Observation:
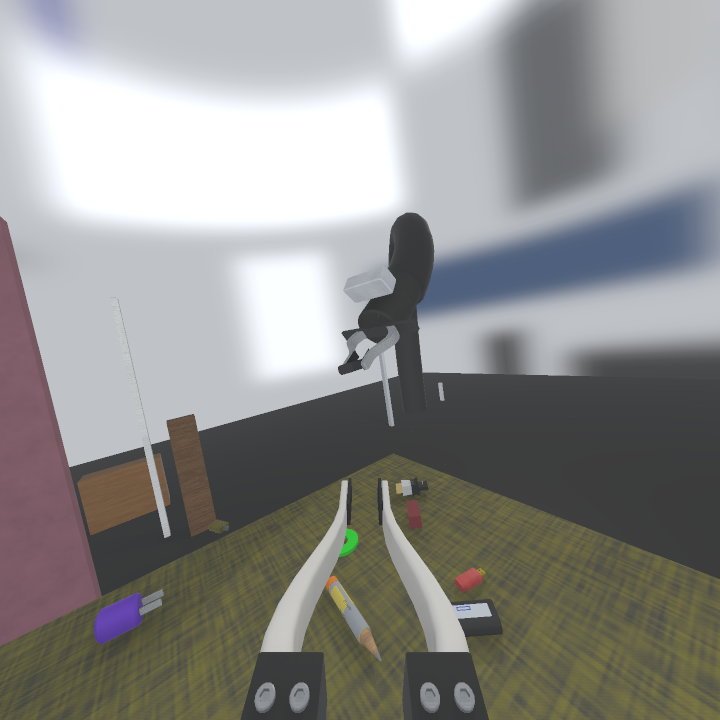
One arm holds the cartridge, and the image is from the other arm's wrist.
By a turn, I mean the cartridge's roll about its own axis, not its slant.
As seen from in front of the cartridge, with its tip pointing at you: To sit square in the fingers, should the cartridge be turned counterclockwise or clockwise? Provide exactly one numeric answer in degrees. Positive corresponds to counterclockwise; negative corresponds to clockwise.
-10

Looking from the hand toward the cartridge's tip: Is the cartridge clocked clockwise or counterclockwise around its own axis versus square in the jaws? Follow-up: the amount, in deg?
10° clockwise

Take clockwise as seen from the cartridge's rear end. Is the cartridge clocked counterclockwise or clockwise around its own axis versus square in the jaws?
Clockwise
